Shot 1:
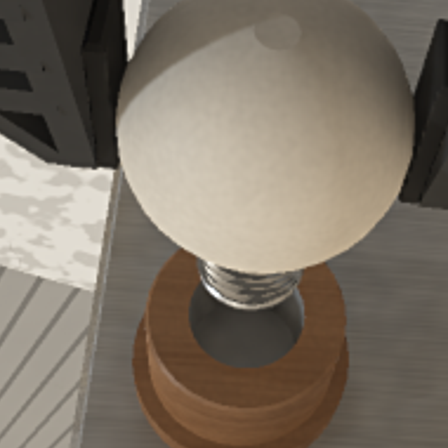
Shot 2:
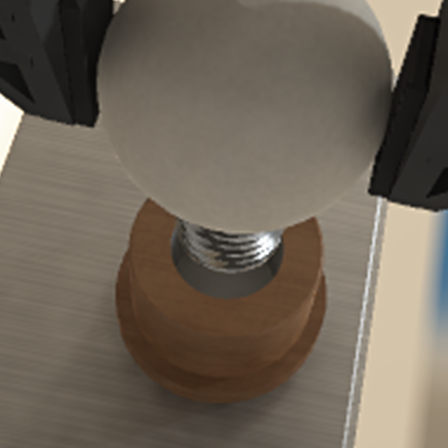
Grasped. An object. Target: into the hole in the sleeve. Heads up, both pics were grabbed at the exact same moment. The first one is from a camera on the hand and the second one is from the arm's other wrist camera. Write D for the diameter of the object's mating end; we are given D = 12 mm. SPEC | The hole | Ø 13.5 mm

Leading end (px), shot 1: (250, 262)
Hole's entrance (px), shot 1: (247, 313)
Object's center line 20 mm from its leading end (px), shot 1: (261, 167)
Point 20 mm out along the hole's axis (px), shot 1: (256, 232)
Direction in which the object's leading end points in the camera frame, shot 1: [-0.11, 0.52, 0.84]
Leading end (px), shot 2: (229, 226)
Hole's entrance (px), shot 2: (227, 246)
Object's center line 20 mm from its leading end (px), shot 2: (241, 129)
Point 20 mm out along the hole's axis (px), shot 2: (237, 160)
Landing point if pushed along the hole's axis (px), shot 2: (225, 261)
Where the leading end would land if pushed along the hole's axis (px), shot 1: (246, 297)
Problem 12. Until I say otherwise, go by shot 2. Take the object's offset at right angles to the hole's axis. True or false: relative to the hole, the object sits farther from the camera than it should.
False
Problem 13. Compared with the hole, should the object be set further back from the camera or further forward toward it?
Further back
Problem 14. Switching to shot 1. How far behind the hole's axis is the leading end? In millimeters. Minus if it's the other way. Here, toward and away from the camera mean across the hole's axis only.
2.0
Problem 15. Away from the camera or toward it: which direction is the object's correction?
Toward the camera.
